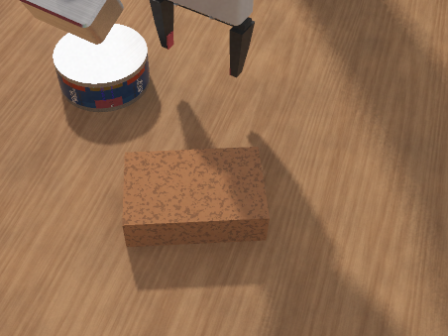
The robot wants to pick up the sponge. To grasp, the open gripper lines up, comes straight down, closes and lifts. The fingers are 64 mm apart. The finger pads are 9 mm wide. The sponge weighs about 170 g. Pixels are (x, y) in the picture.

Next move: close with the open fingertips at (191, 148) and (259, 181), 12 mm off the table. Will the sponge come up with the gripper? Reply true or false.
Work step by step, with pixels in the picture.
Way in: a finger hits the sponge at (259, 171).
Answer: false
